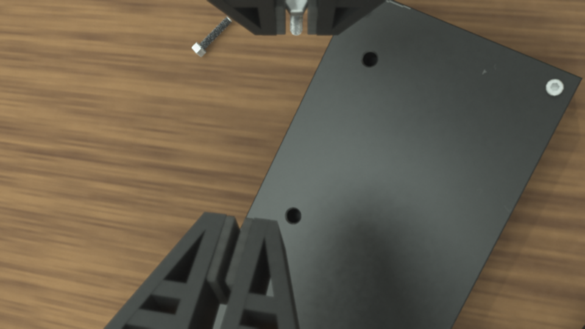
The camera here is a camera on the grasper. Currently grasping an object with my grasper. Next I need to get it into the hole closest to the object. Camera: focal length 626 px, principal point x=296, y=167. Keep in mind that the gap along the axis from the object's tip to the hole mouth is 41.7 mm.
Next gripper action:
Swing the object's rear end 16° to the left and 7° toward the bottom of the picture, pivoting on its leading end. Shift the object 11 mm to the right and 1 mm toward the top of the picture. Then guide it straight in.
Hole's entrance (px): x=369, y=58
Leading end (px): x=296, y=29
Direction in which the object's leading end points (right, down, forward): [0.00, 0.16, 0.99]
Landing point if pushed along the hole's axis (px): x=334, y=63
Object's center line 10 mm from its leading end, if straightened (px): x=284, y=18
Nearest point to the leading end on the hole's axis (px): x=340, y=23
